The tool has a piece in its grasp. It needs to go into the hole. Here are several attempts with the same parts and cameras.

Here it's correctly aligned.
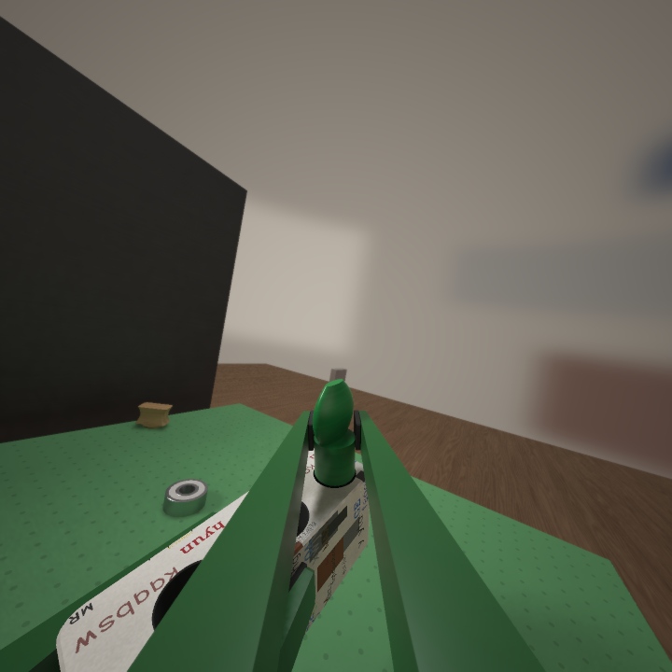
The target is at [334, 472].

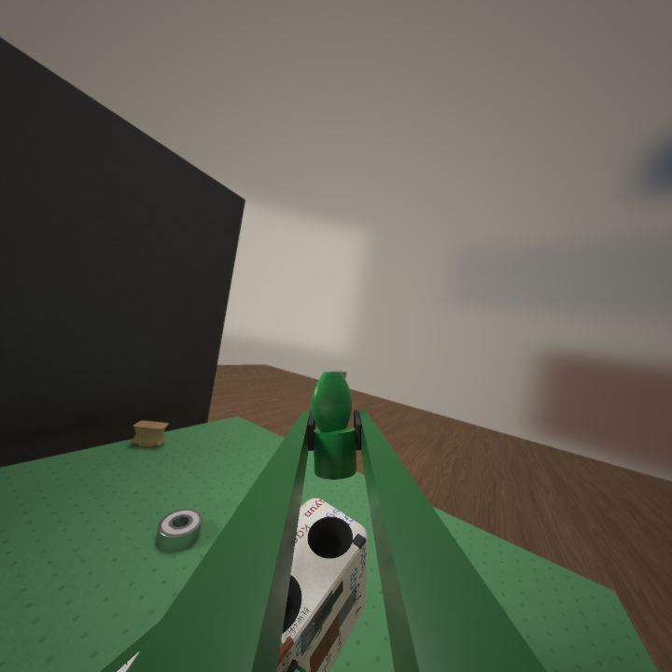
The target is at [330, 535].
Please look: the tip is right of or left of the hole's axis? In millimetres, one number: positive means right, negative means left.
2.7
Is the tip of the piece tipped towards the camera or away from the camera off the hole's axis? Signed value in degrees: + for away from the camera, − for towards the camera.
-20
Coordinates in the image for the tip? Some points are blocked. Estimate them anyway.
[335, 472]

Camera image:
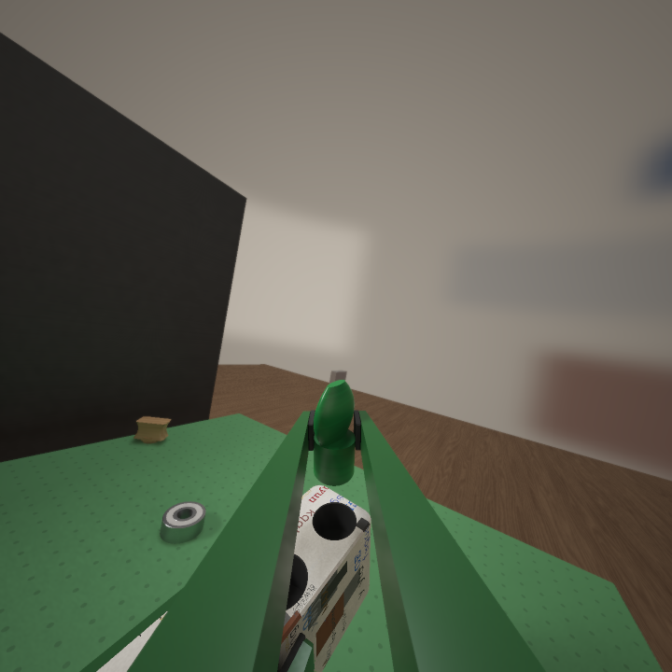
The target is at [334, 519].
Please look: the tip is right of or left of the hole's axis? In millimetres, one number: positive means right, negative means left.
-0.3
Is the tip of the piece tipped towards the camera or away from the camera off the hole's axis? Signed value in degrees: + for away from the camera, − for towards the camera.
1
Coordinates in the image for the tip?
[333, 471]

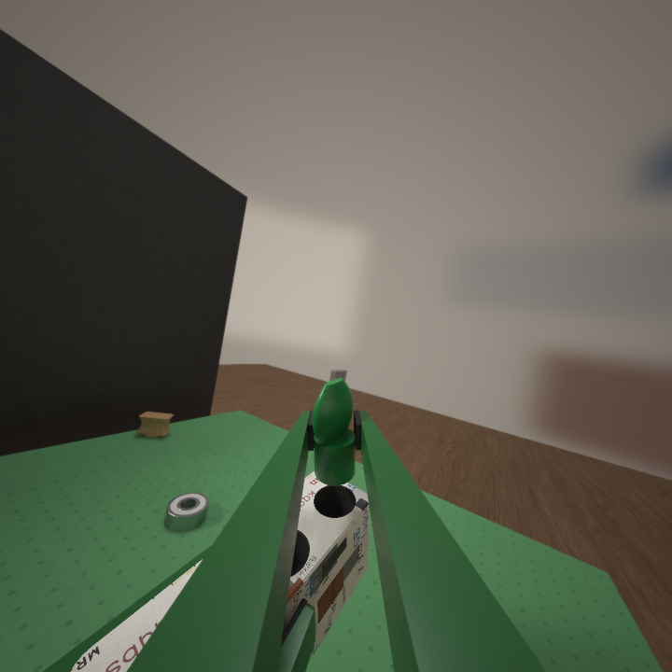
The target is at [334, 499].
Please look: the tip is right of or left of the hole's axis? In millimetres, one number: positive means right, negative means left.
0.1
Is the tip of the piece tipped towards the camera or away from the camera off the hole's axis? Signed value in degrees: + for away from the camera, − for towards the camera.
-2
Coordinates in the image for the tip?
[334, 472]

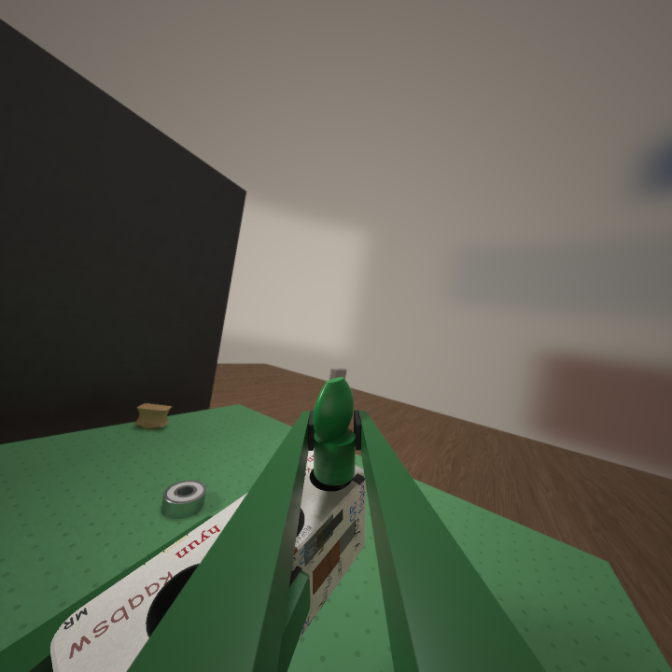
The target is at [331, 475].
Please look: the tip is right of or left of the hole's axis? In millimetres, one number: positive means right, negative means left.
1.6
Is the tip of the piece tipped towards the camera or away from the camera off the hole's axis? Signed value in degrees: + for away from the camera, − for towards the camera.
-4
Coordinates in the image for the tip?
[334, 472]

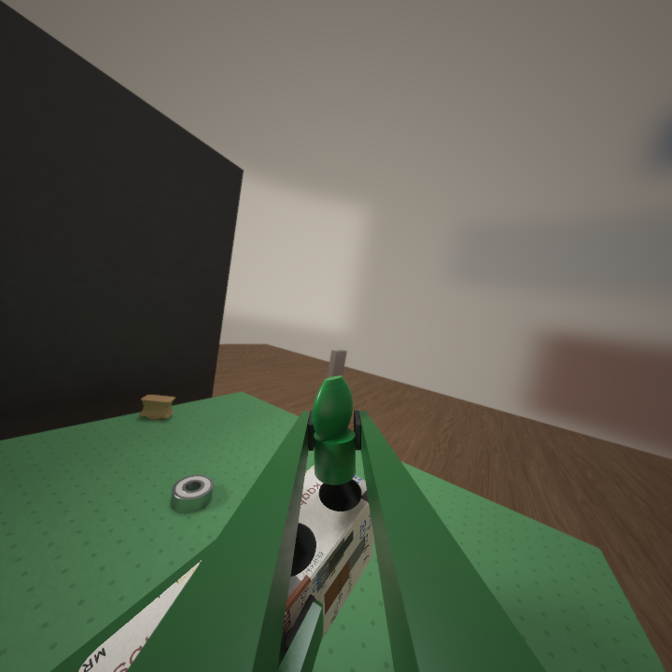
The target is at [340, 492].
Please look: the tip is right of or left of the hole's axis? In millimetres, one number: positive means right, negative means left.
-2.5
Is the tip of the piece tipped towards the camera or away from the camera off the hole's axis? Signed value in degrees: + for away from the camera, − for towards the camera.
-12
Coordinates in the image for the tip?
[335, 472]

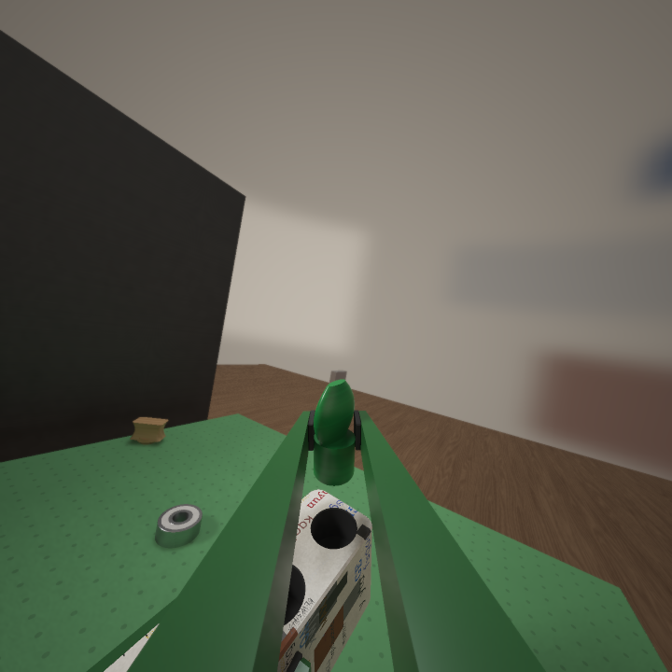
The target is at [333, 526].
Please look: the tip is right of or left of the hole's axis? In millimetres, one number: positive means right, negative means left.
0.0
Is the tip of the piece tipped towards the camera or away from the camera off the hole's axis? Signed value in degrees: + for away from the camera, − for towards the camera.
0
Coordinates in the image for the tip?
[333, 471]

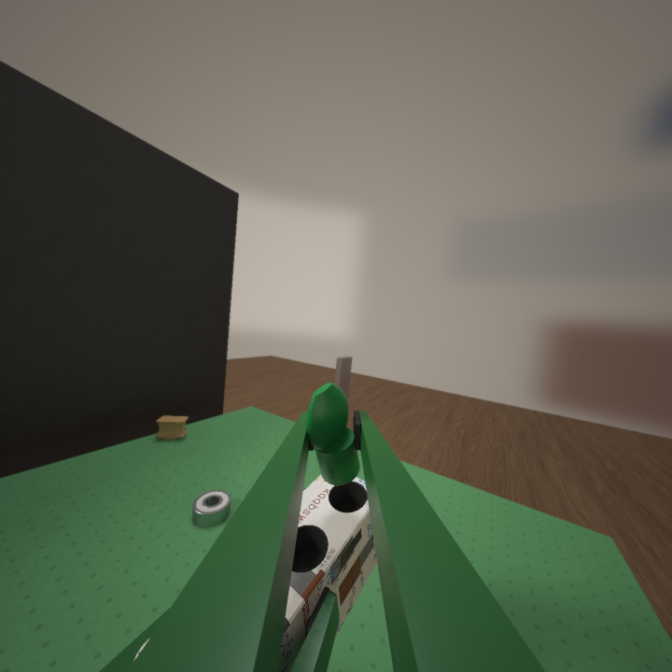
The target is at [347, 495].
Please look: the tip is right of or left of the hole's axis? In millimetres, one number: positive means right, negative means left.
-2.5
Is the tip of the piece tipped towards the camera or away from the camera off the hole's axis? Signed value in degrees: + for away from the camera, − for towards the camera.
4
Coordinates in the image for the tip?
[340, 469]
